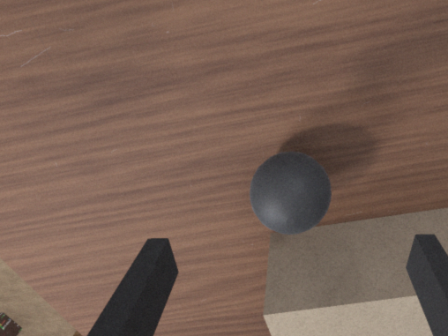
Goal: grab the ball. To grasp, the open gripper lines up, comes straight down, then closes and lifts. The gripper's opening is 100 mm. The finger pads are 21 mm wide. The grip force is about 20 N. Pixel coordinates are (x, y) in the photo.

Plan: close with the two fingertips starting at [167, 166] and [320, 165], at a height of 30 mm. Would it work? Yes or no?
No
